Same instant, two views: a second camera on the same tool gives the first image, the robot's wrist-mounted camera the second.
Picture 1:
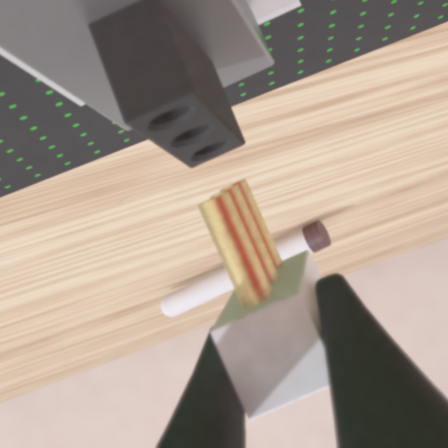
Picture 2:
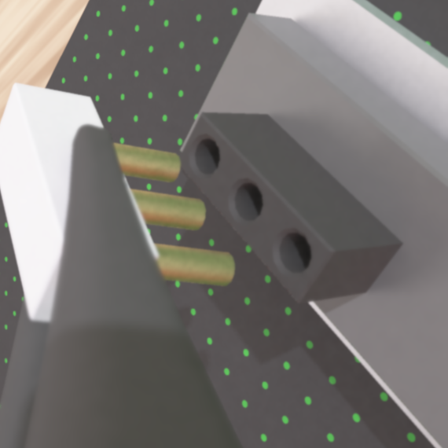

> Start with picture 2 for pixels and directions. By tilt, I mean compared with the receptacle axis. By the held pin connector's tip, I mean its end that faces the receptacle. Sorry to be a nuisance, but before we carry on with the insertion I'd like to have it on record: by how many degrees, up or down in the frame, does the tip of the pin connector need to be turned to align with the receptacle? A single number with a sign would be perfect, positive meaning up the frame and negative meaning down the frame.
+10°
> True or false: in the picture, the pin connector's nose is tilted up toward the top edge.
False
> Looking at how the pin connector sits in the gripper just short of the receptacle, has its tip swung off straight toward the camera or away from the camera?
Its tip has swung 11° toward the camera.
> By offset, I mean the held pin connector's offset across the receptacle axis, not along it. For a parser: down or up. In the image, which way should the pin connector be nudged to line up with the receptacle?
up
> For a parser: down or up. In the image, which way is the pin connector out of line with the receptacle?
down
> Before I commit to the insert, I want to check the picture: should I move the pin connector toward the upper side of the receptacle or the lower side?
Move it toward the upper side in the picture.
